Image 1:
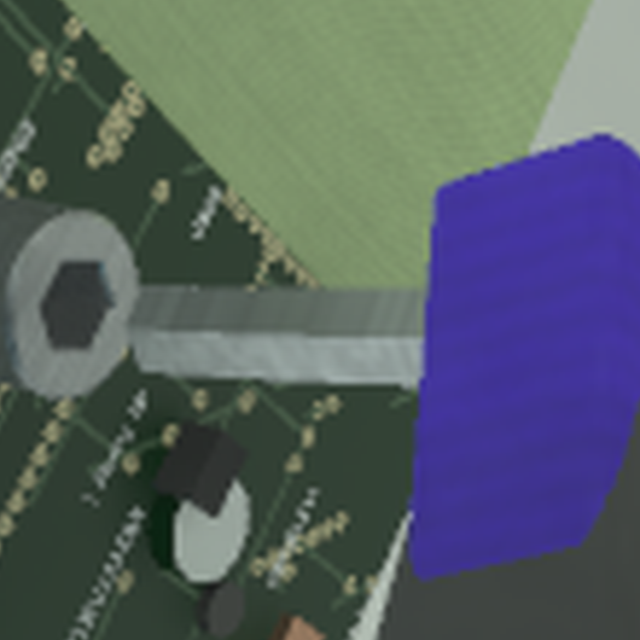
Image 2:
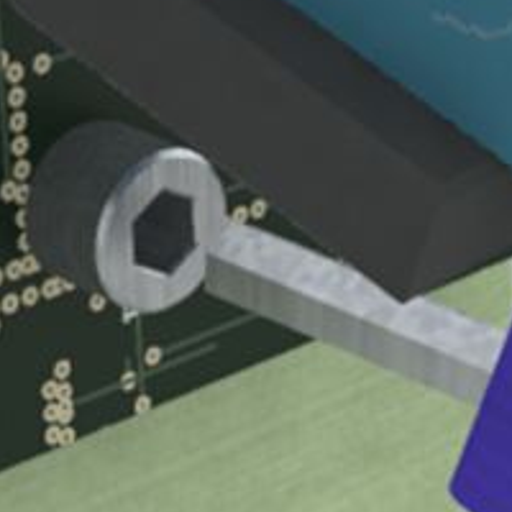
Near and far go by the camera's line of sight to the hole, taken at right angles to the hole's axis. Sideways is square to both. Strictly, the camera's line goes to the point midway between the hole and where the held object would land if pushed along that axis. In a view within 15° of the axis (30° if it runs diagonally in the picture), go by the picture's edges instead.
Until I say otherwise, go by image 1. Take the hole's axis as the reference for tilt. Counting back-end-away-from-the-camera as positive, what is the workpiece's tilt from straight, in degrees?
-6 degrees
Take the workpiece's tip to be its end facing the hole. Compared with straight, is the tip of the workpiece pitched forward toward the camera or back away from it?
The tip is pitched back away from the camera.
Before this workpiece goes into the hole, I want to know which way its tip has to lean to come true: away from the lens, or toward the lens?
Toward the lens
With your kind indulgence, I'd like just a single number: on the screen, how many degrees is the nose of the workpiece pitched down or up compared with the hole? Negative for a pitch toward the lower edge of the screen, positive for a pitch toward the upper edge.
-8°
